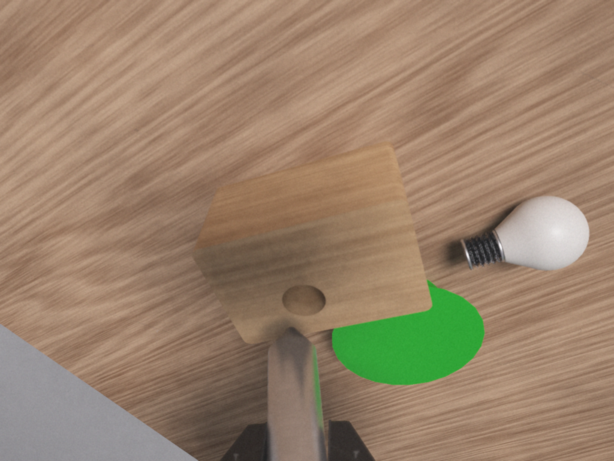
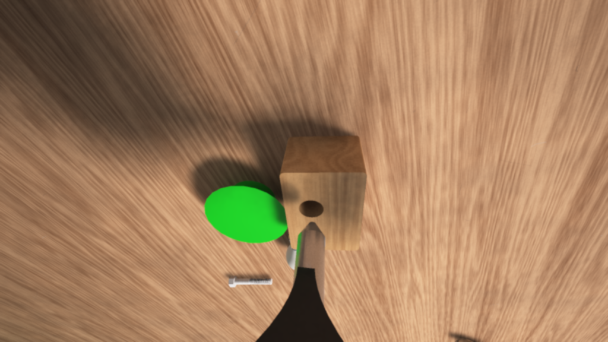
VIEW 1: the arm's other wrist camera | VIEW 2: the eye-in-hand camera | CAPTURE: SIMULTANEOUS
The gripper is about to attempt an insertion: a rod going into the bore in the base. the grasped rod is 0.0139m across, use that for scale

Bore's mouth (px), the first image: [303, 300]
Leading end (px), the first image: [291, 331]
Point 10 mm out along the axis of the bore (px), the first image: [302, 324]
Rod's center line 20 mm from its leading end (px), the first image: [293, 388]
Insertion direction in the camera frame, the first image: [0.04, -0.59, 0.80]
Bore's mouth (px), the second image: [311, 209]
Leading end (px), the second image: [312, 223]
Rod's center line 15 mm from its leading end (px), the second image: [310, 250]
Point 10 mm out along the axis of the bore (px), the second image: [310, 222]
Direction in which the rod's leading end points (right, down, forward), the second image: [0.07, -0.70, 0.71]
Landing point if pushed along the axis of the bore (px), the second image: [313, 205]
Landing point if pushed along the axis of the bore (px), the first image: [293, 299]

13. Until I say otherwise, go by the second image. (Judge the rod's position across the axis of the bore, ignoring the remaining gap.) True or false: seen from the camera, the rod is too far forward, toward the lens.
True

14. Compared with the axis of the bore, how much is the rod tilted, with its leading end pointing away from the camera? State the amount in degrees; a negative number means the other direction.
-6

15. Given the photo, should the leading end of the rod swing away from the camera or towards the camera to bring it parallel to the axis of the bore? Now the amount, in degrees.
6 deg away
